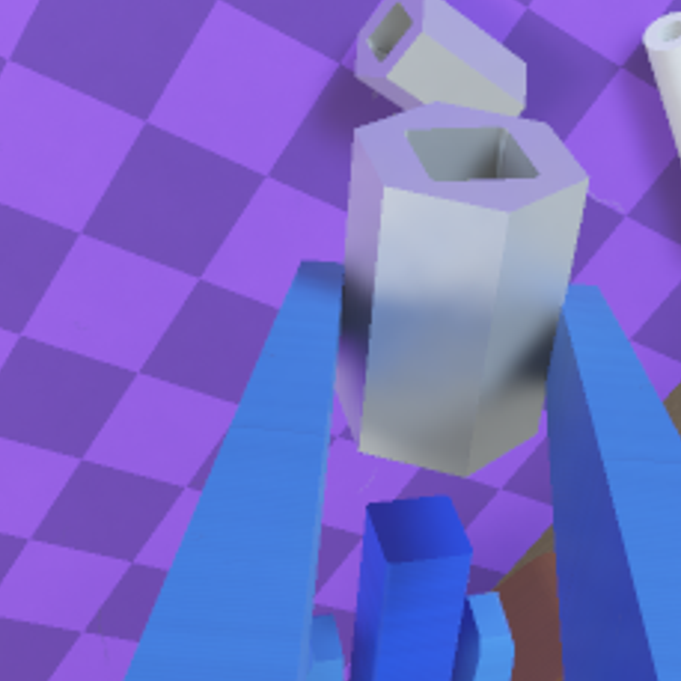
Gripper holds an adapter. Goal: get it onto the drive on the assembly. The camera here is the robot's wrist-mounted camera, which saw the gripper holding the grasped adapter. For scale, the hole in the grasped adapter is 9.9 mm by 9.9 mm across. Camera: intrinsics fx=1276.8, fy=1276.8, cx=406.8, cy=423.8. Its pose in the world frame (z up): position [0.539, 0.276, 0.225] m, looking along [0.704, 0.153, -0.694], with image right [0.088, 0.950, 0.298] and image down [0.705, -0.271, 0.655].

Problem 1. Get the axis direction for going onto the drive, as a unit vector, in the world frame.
[0.98, -0.21, 0.06]

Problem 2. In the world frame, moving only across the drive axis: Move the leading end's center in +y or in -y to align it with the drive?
-y

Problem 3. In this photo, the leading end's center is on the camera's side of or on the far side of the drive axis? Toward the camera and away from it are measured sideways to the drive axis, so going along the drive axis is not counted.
far side

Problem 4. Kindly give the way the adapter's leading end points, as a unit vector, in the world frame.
[0.98, -0.21, 0.06]

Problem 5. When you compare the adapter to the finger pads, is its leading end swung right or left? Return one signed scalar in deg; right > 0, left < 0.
-0.2

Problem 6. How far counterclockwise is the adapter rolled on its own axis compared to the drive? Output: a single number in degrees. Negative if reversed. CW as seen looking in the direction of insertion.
0.0
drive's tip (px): [418, 528]
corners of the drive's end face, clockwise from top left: [364, 503], [448, 494], [474, 553], [387, 564]
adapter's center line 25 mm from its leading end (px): [465, 191]
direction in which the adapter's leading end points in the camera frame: [-0.10, 0.78, 0.61]
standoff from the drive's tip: 0.013 m
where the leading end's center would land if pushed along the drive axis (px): [420, 511]
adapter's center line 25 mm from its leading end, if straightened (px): [464, 190]
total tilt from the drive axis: 0.4°
